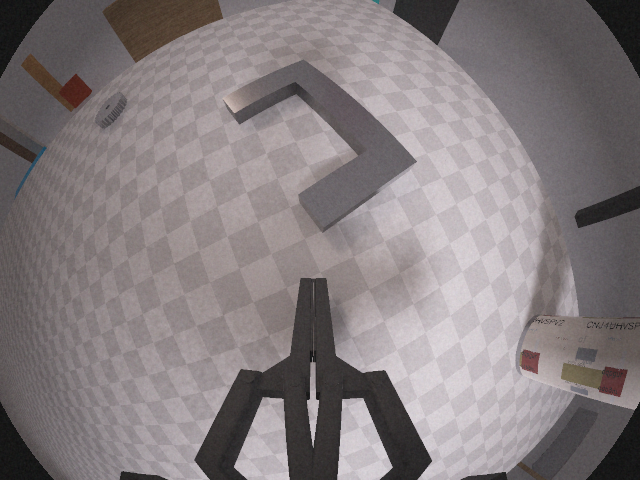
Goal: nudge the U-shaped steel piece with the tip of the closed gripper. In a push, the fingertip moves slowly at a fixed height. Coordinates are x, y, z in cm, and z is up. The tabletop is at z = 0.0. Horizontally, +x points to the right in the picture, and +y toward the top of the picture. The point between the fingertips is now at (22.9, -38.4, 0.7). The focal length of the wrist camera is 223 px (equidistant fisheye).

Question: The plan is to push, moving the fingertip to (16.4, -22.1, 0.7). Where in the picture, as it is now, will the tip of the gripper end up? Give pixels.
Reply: (236, 69)

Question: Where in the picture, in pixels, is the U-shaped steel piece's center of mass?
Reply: (321, 119)

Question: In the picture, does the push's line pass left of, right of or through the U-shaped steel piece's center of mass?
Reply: Left of it

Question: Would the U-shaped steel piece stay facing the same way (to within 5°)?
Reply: No

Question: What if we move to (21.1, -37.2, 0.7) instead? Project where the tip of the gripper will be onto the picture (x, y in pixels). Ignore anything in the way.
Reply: (276, 261)
